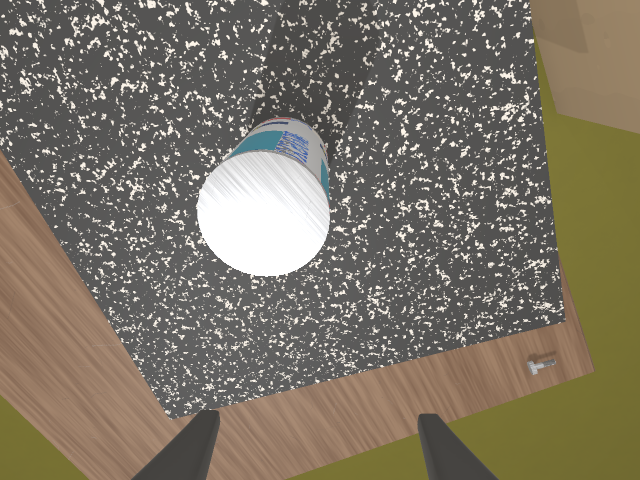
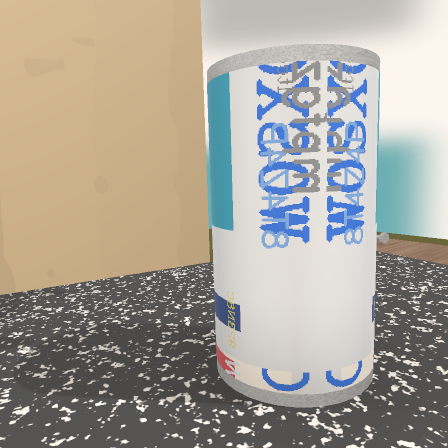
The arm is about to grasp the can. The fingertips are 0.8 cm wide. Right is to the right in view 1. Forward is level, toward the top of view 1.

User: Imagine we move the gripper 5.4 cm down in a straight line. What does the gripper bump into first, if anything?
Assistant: Nothing
